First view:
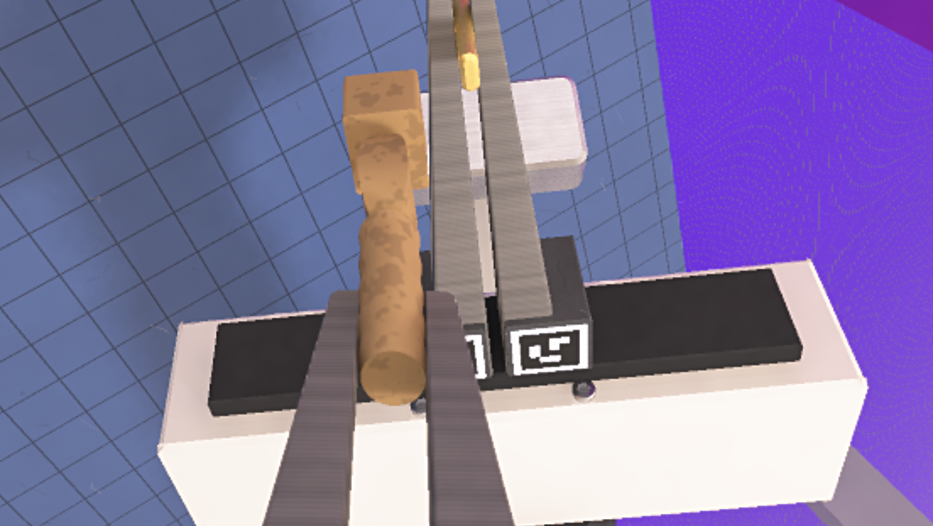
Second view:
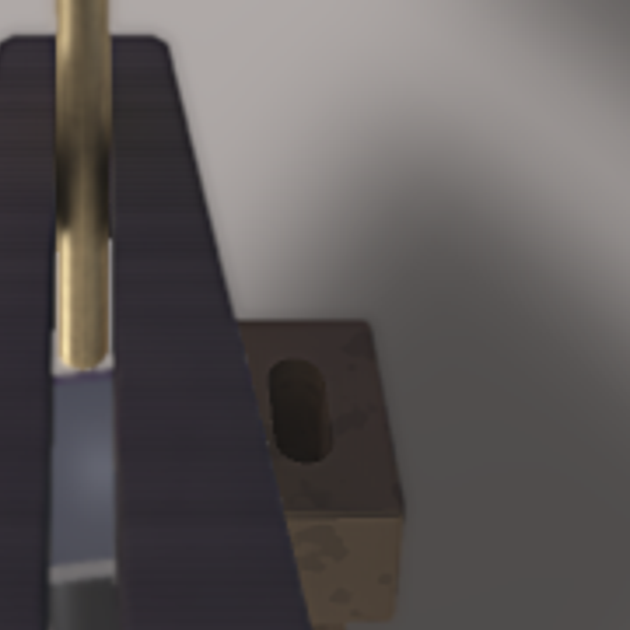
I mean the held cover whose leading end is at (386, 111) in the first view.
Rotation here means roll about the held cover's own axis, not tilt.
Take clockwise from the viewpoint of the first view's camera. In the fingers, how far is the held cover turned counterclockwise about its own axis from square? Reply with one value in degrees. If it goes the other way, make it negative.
+7.1

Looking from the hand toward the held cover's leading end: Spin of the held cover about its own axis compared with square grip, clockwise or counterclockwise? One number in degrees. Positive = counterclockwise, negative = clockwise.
+7.1

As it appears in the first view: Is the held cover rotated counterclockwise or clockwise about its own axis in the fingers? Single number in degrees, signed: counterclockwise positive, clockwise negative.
+7.1

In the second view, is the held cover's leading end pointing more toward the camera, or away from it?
Toward
